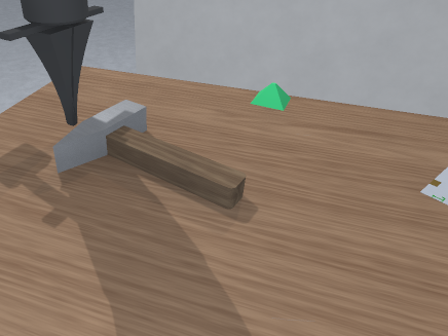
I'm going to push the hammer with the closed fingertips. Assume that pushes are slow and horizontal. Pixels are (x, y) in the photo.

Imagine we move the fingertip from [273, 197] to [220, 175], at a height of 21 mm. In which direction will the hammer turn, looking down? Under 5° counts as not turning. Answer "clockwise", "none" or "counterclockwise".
none

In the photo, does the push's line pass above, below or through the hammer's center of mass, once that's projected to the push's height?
Through it

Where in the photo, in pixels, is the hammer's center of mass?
[112, 133]

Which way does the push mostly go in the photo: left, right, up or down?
left
